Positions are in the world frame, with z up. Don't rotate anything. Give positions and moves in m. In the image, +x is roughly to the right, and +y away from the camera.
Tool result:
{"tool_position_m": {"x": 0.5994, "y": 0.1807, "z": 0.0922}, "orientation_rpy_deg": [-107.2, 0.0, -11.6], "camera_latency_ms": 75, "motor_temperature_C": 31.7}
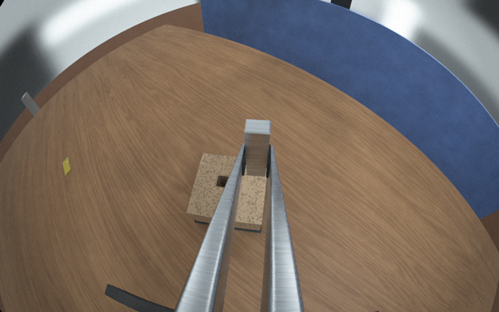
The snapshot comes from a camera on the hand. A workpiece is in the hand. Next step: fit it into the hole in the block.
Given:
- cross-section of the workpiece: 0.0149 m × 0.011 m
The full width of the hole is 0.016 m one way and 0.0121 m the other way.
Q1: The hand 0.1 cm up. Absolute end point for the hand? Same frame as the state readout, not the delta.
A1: {"x": 0.5994, "y": 0.1807, "z": 0.0932}
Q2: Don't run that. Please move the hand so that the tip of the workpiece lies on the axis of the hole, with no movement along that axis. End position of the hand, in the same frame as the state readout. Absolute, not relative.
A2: {"x": 0.5695, "y": 0.1880, "z": 0.0922}
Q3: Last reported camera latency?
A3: 75 ms
